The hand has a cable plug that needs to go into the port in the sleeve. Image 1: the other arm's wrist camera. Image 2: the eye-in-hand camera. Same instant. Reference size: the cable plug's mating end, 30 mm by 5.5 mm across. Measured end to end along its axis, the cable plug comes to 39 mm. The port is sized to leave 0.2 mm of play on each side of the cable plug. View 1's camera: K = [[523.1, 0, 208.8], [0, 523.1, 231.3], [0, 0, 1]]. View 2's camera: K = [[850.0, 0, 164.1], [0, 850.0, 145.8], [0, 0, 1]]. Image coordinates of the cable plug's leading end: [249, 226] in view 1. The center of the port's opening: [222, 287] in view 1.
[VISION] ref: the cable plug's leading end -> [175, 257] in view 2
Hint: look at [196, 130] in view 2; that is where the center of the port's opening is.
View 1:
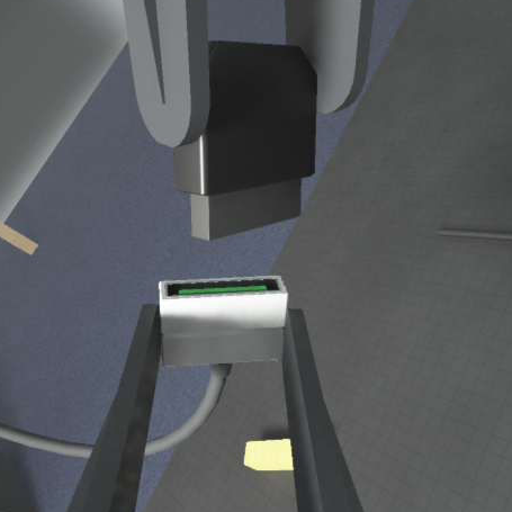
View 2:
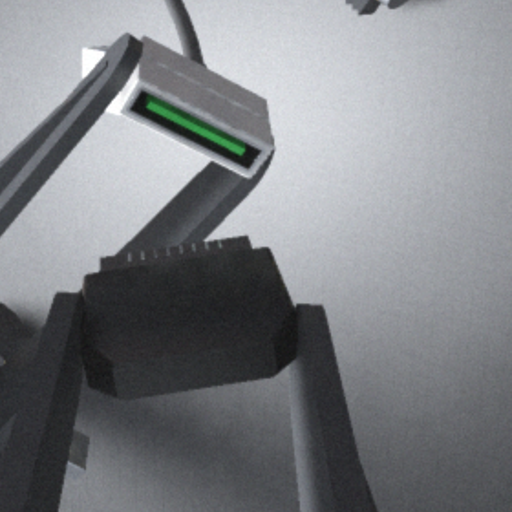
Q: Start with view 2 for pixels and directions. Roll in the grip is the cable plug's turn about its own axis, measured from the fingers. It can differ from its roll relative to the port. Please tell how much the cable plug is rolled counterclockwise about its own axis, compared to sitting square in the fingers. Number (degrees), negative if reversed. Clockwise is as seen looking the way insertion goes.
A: 9
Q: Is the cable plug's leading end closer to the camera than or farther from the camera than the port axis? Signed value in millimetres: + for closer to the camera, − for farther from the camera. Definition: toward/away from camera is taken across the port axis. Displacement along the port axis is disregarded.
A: -14.6
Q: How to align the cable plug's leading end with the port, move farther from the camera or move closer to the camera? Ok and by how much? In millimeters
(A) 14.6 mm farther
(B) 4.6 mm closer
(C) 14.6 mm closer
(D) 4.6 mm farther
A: C
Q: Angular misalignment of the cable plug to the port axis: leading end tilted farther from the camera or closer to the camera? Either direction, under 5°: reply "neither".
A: Farther
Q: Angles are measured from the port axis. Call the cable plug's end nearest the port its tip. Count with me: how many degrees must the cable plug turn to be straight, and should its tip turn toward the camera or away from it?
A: 11 degrees, toward the camera.
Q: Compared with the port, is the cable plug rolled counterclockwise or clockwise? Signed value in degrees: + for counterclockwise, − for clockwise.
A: 37
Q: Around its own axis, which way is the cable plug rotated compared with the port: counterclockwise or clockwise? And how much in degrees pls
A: Counterclockwise, 37°
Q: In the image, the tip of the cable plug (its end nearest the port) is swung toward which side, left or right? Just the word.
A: left
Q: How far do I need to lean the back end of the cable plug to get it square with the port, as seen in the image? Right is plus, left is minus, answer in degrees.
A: -6°
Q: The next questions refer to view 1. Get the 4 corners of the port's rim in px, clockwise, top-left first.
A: [166, 284], [275, 278], [279, 290], [167, 296]
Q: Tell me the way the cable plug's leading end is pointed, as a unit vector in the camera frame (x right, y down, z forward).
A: [0.02, 0.97, 0.25]
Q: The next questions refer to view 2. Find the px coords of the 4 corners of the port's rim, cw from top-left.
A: [141, 89], [262, 150], [248, 170], [128, 110]
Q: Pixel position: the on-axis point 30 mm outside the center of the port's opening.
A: [196, 210]
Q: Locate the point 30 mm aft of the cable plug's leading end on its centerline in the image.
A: [189, 340]
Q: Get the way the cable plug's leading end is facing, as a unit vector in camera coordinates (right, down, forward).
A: [-0.07, -0.34, 0.94]
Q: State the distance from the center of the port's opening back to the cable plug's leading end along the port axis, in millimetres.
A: 25.8 mm
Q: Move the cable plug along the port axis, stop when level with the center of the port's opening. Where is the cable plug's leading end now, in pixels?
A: [177, 186]
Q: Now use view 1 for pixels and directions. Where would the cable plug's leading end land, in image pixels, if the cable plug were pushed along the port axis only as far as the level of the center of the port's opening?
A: [245, 318]
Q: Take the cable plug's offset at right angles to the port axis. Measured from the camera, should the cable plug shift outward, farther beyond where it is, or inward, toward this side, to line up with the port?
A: Outward
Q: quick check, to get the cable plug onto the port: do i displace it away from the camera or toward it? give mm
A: away from the camera, 13.9 mm
